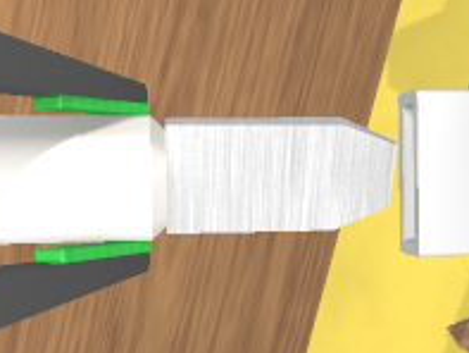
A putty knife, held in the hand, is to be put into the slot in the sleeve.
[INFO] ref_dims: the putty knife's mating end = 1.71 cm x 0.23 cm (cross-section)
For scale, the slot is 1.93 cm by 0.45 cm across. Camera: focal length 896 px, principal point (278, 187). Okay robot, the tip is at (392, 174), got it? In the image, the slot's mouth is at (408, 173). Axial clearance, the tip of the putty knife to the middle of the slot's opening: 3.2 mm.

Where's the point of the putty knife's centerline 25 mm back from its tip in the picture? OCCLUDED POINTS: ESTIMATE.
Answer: (216, 176)

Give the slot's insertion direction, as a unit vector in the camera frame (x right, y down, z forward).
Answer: [0.99, -0.02, 0.17]

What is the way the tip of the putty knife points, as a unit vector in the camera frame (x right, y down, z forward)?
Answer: [0.99, -0.01, 0.13]

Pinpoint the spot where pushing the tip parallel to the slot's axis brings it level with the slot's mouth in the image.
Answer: (413, 174)

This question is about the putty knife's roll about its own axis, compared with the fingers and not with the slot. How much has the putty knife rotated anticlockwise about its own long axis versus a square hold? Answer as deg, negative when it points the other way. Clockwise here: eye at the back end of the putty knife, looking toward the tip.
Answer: -30.3

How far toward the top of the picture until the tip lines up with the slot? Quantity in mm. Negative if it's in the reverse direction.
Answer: 0.1

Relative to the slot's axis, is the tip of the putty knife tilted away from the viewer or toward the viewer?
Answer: toward

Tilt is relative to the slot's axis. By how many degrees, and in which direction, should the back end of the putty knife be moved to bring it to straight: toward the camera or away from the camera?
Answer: 2.1°, toward the camera

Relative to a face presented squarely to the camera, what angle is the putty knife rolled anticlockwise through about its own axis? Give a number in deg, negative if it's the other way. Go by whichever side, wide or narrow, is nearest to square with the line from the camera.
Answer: -30.3

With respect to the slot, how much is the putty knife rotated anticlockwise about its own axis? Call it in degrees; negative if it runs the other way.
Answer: -30.3

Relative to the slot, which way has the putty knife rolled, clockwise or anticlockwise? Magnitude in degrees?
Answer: clockwise, 30.3 deg

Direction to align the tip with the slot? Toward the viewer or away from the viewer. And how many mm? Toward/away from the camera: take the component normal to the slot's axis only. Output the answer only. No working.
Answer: away, 2.4 mm

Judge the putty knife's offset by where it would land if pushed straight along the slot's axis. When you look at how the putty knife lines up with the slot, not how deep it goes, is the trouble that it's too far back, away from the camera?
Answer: No
